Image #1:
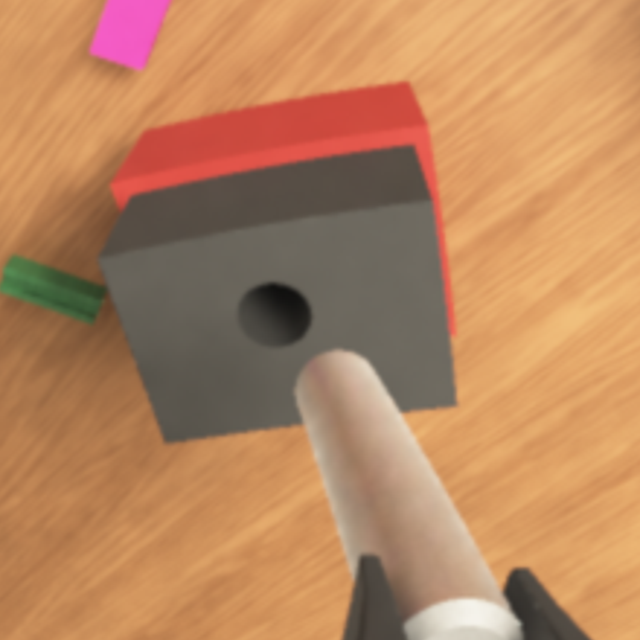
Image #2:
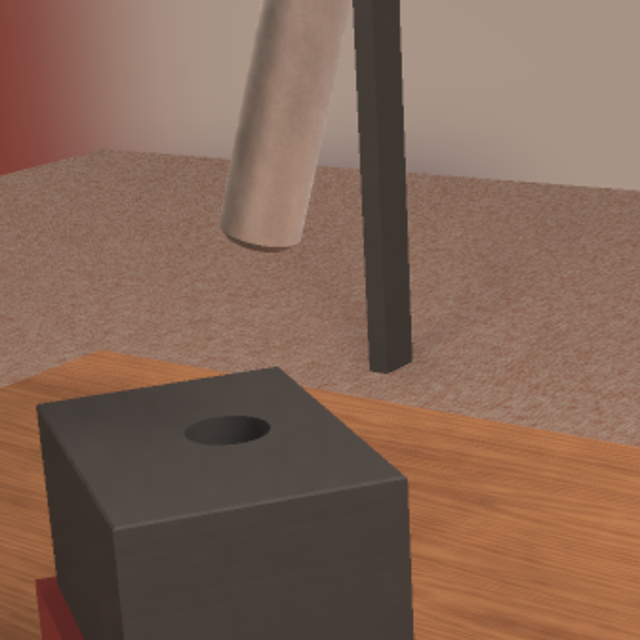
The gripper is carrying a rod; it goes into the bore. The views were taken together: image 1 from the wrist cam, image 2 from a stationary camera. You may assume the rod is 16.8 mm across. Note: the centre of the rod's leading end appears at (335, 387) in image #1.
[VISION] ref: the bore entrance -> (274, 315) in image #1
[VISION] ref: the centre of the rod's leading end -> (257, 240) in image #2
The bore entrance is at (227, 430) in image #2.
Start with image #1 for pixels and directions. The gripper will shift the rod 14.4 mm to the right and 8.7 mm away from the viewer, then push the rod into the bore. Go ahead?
Not yet. That move goes the wrong way. Swing the rod's back end 8° to the left and 14° away from the viewer, pivoting on its leading end. Shift the rod 14.4 mm to the left and 8.7 mm away from the viewer. Then slide it straight in.
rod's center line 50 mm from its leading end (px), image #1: (385, 497)
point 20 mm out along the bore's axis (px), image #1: (270, 356)
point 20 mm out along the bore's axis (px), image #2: (220, 342)
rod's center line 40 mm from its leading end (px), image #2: (297, 44)
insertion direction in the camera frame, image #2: [0.07, 0.94, 0.35]
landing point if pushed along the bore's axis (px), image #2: (272, 449)
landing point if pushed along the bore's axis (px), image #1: (333, 288)
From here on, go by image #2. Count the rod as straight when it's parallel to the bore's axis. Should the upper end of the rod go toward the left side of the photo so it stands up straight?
Yes
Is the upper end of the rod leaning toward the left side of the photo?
No
